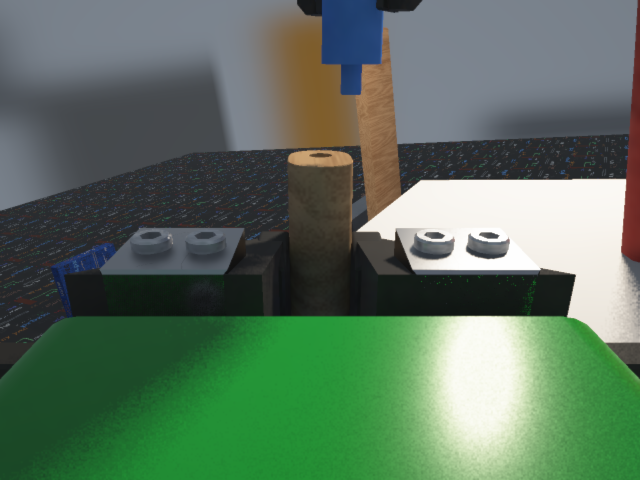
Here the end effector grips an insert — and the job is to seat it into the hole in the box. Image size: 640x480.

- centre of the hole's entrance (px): (320, 155)
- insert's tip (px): (350, 94)
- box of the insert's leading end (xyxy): [340, 93, 361, 95]
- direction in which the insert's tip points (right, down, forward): [0.00, 0.94, 0.35]
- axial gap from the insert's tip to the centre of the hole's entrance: 12.0 mm
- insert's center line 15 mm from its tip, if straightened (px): (352, 14)
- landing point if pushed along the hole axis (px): (349, 152)
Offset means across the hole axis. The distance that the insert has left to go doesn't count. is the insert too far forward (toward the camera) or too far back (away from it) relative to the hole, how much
too far back, 3.1 mm
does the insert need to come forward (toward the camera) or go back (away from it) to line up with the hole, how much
forward, 3.1 mm
